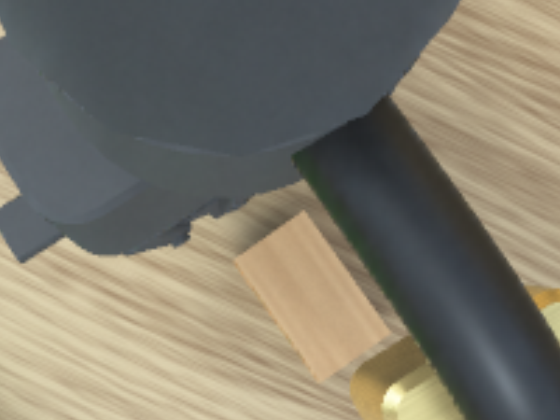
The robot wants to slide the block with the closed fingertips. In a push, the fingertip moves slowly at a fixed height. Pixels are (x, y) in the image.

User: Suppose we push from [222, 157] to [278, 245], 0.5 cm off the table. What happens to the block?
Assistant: It slides along with almost no turn.
